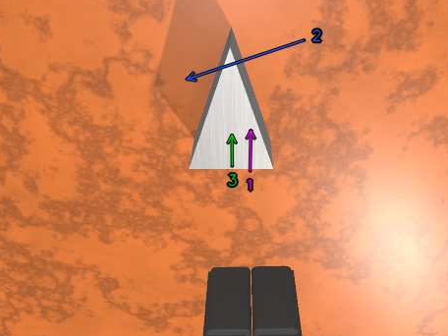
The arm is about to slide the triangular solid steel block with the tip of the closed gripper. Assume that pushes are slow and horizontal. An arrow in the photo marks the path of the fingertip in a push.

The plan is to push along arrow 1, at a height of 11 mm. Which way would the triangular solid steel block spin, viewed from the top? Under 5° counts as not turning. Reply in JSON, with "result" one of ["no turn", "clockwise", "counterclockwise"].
{"result": "counterclockwise"}

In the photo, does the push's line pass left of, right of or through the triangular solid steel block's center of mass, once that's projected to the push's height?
Right of it

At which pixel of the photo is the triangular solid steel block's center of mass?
(231, 118)

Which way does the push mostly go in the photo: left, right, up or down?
up
